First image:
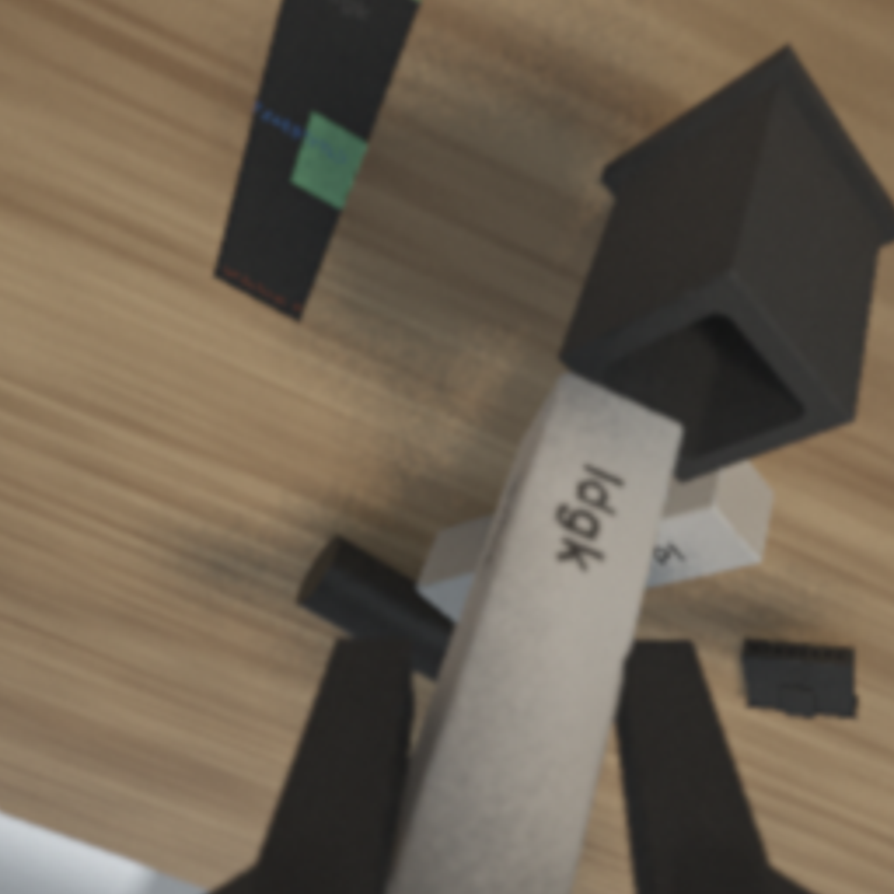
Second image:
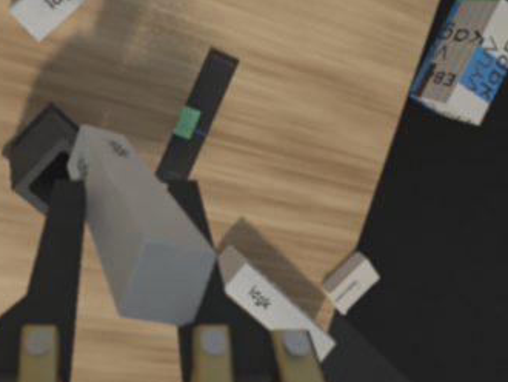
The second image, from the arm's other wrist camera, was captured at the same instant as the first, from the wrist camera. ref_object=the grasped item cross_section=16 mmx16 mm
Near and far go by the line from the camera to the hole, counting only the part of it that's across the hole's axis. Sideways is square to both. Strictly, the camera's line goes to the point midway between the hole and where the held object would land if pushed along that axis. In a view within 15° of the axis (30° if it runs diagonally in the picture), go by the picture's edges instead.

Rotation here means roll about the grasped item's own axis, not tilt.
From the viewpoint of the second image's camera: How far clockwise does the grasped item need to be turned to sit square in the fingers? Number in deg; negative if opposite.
-19.7
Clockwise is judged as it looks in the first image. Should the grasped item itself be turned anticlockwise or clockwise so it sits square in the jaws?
Anticlockwise
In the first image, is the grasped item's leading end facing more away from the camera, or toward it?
Away
